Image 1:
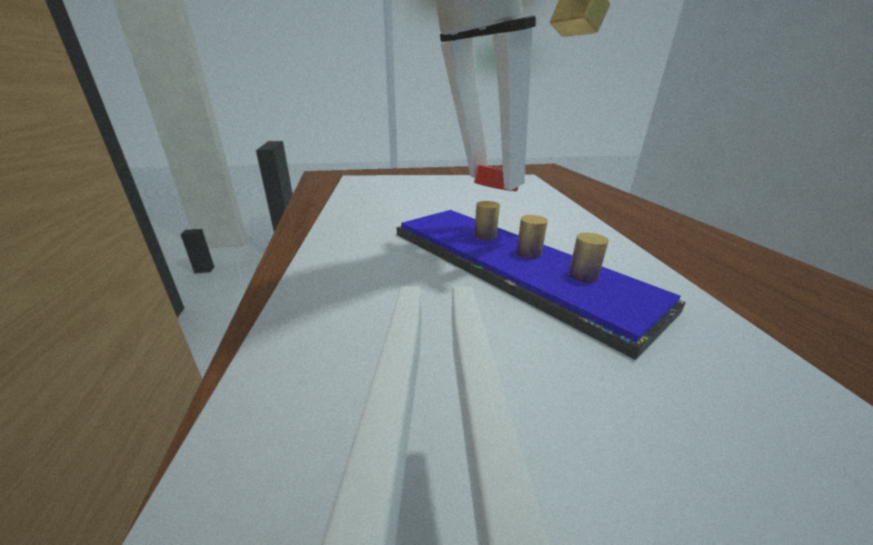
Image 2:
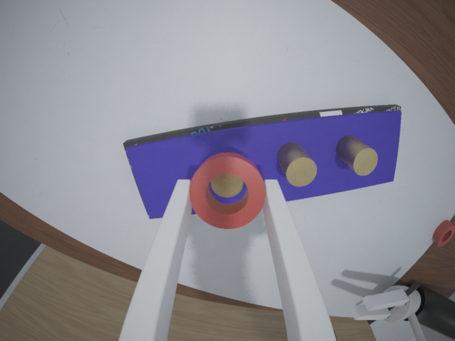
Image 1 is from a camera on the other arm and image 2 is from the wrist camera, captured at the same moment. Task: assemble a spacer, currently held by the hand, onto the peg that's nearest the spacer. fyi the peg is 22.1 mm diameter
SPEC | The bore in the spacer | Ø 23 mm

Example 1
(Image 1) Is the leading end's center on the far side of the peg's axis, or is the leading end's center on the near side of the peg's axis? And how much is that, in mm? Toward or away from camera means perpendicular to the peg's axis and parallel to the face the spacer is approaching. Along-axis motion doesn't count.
Far side, 3.9 mm
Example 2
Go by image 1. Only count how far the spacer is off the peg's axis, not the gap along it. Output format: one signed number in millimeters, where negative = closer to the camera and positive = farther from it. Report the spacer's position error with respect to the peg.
3.9
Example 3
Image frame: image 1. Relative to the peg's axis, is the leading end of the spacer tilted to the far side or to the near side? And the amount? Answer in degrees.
Near side, 10 degrees
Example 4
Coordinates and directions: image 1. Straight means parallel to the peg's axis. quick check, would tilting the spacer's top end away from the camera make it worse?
yes
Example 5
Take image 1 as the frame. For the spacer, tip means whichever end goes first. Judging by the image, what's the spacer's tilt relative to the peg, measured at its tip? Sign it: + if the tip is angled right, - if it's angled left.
-8°
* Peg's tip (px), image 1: (488, 204)
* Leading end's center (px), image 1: (495, 186)
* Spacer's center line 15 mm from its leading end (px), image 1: (499, 170)
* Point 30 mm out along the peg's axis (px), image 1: (491, 171)
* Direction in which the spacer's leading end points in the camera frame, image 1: [-0.18, 0.92, 0.34]
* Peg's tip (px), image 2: (227, 183)
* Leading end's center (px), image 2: (228, 186)
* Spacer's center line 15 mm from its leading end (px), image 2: (227, 194)
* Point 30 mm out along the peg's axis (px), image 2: (227, 208)
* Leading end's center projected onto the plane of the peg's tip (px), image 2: (227, 174)
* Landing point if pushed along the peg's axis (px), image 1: (493, 203)
